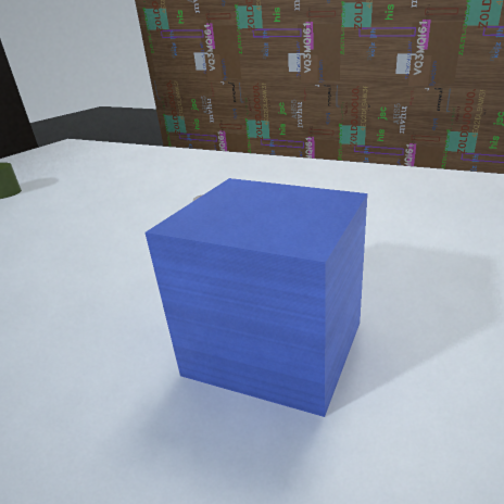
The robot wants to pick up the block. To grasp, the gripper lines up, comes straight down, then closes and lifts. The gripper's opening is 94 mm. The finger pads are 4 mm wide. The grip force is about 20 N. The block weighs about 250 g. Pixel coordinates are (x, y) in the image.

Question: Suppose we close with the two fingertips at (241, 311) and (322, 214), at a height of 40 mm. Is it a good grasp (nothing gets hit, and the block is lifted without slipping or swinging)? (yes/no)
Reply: no
